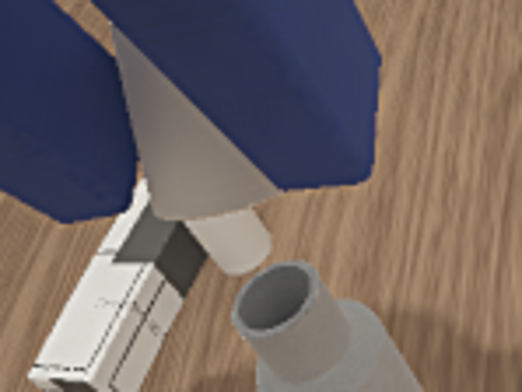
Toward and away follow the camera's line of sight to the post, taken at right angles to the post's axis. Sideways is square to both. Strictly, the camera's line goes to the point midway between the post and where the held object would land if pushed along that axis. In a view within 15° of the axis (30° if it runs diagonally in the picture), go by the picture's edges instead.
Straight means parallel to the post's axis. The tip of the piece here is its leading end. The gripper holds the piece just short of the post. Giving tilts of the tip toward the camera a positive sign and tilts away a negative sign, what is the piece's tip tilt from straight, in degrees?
+16.1°

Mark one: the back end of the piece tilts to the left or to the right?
right

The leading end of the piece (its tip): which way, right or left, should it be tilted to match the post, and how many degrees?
Right, 21.5°

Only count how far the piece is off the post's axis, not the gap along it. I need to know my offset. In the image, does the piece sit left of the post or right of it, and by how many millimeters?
Right of it, 2.9 mm

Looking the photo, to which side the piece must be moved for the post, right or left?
Left

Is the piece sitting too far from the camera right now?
Yes

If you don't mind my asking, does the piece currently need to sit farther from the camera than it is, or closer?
closer

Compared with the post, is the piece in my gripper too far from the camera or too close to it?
It's too far from the camera.
